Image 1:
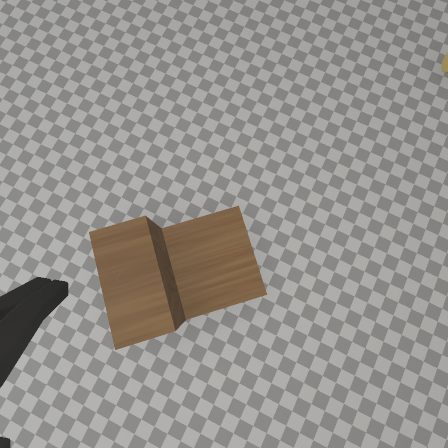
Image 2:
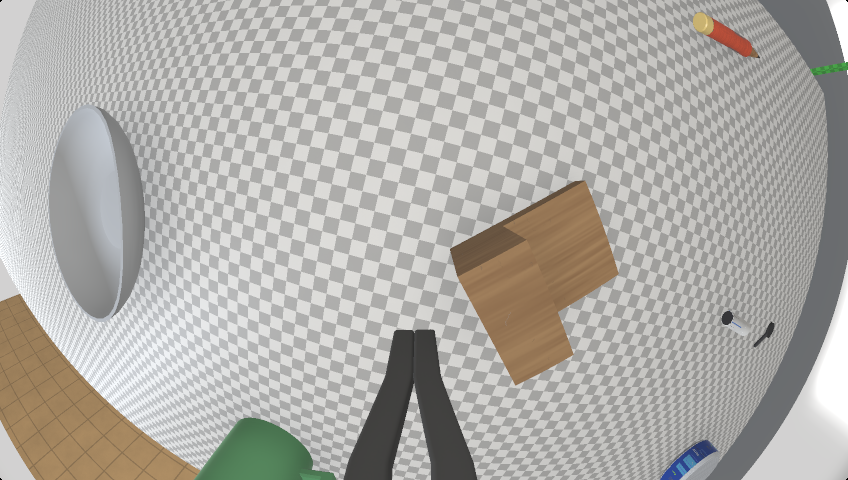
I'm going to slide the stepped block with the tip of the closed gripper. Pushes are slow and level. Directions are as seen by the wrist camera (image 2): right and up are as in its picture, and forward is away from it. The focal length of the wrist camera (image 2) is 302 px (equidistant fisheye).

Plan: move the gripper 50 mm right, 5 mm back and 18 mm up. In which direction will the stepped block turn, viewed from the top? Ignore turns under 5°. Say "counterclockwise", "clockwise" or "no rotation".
no rotation
